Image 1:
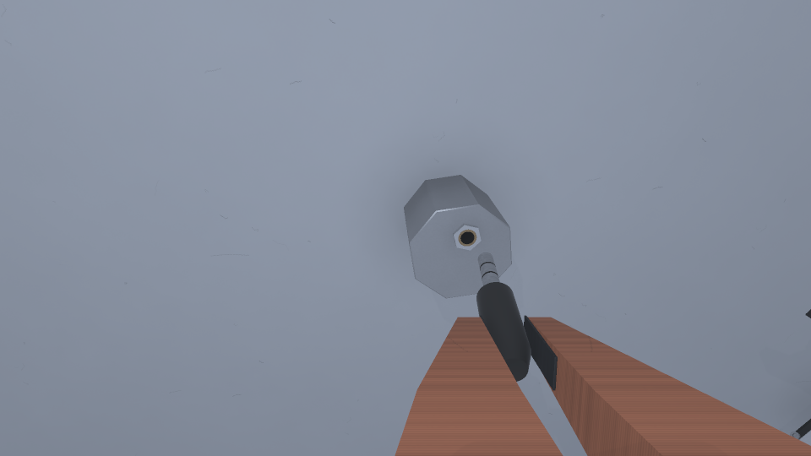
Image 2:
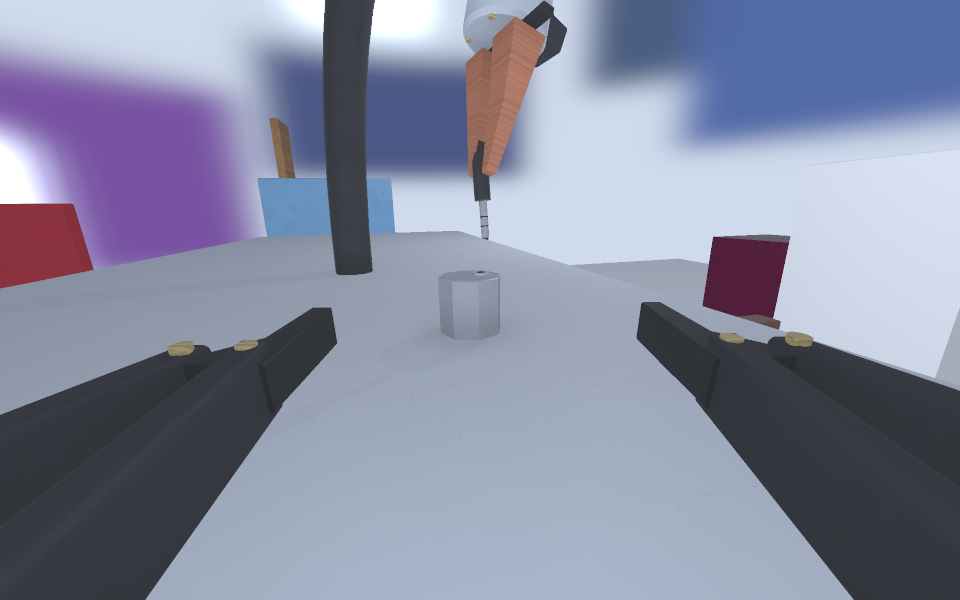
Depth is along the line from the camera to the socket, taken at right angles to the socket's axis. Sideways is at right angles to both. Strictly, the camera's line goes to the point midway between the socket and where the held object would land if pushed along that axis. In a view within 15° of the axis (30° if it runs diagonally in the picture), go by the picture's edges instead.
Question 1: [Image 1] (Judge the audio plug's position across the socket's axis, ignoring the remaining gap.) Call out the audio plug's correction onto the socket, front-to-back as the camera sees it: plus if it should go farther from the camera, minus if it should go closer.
+3 mm
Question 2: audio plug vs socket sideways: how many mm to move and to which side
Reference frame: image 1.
3 mm, left
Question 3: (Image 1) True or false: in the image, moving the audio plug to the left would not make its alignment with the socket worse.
True
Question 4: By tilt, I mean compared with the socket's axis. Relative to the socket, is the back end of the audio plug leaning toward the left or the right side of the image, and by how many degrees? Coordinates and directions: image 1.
Toward the left side, 6.0 degrees
